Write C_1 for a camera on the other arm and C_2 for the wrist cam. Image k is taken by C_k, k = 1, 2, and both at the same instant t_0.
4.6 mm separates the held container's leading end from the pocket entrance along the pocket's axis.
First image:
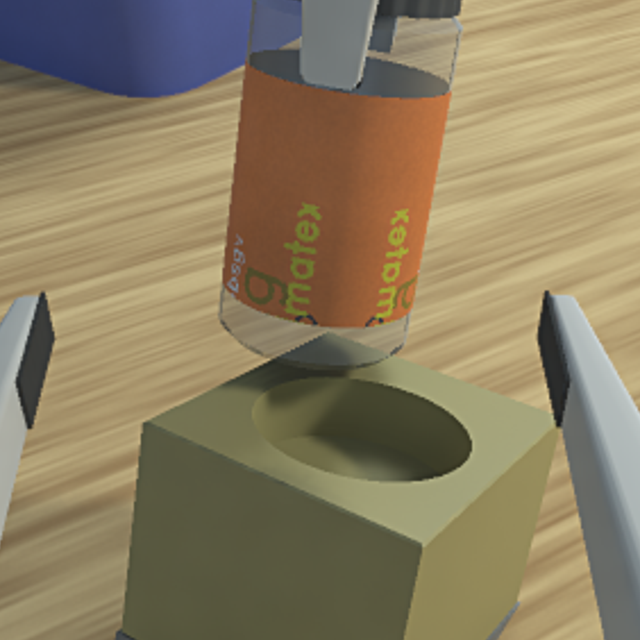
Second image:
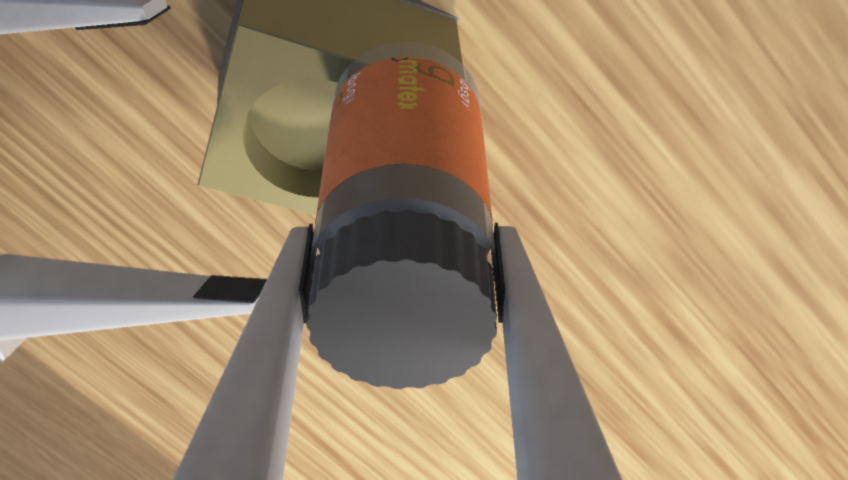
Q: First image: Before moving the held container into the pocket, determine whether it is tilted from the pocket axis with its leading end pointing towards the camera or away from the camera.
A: Away
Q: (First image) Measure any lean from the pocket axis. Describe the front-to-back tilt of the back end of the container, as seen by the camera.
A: Leaning toward the camera
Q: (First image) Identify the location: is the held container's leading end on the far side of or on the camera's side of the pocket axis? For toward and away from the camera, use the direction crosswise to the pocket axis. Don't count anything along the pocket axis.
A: Far side
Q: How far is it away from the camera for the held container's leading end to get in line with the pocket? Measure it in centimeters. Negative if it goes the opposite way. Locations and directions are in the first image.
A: -2.36
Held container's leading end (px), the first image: (311, 332)
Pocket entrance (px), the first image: (362, 425)
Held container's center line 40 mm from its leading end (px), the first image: (343, 109)
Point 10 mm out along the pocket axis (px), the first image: (372, 367)
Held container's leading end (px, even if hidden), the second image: (406, 103)
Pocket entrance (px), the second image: (315, 141)
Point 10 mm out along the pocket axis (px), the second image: (313, 166)
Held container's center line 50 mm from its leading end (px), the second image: (403, 249)
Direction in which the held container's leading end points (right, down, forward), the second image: [0.00, -0.66, 0.75]
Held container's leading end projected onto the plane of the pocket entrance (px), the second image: (406, 92)
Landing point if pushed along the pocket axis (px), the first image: (307, 356)
